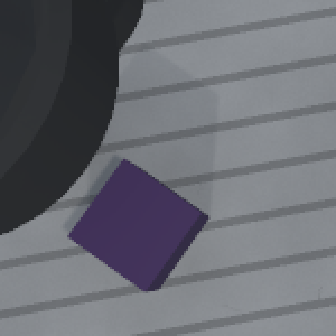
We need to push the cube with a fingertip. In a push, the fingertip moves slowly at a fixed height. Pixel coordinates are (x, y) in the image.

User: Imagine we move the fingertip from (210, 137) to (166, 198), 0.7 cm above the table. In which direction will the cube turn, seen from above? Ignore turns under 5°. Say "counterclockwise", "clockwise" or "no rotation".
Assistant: no rotation

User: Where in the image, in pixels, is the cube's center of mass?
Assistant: (141, 226)
